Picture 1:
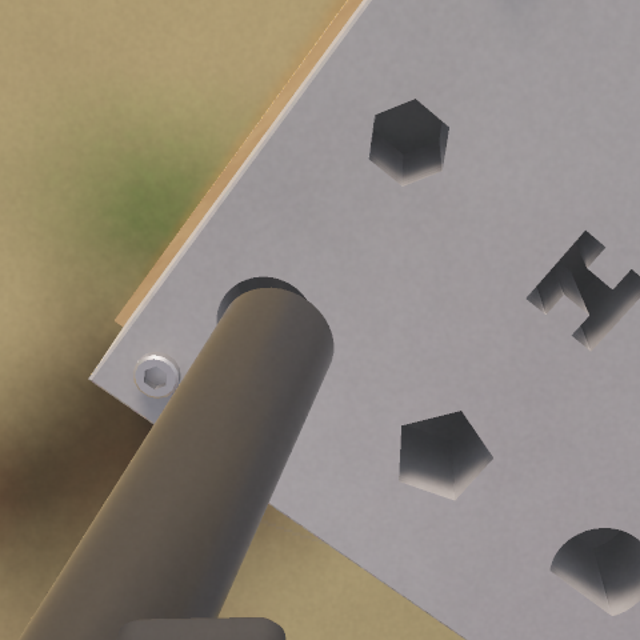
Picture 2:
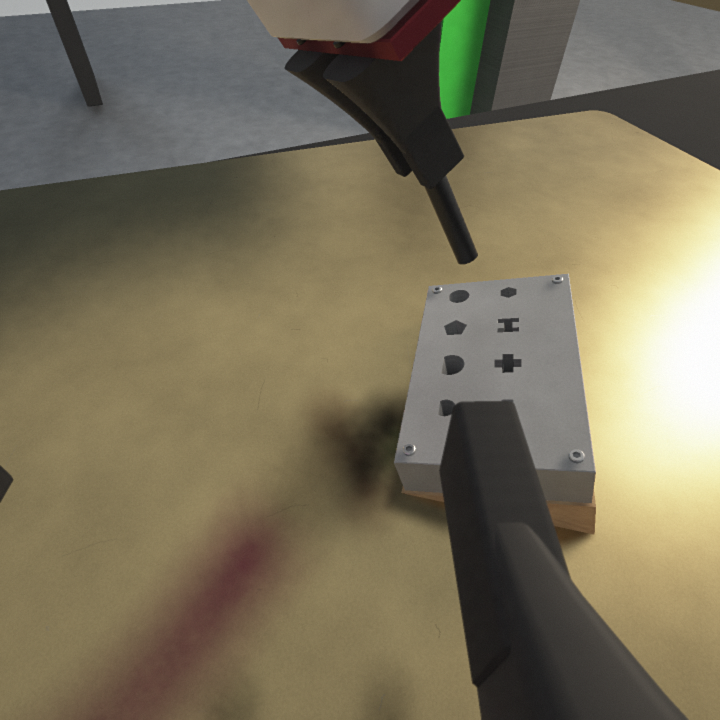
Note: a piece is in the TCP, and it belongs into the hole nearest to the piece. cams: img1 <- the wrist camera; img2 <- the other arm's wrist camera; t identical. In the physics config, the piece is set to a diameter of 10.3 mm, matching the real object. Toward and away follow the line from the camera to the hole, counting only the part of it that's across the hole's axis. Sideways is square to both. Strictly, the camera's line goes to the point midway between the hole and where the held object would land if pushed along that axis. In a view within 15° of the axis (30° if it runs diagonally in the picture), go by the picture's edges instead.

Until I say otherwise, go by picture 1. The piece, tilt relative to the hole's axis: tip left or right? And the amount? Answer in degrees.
Right, 5.6 degrees

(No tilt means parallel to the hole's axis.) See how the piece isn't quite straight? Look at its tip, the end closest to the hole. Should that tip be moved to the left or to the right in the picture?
Left

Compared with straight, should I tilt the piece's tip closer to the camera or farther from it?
Farther from the camera.

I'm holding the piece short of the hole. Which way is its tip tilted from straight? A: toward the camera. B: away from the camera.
A

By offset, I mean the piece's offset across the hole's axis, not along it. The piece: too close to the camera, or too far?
Too close

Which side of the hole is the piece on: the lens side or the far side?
the lens side

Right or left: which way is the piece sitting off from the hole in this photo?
right

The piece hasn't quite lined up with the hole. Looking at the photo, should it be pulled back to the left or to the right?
It should be pulled back to the left.

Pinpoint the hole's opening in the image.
[266, 324]

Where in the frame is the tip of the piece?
[277, 340]

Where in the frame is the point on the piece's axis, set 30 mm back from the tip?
[167, 546]

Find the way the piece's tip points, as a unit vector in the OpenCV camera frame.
[0.15, -0.58, 0.80]

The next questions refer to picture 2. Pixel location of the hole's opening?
[458, 296]

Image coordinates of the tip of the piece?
[467, 257]

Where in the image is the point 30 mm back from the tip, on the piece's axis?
[444, 203]

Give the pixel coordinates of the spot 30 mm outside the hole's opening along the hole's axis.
[450, 246]

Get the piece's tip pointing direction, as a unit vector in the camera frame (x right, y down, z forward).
[0.47, 0.69, 0.55]

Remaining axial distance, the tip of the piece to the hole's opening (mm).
22 mm

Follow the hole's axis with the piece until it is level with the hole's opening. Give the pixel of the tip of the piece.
[472, 294]

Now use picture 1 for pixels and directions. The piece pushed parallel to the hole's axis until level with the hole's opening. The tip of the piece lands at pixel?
[298, 272]

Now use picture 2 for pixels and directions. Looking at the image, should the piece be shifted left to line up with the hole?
Yes

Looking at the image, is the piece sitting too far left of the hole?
No
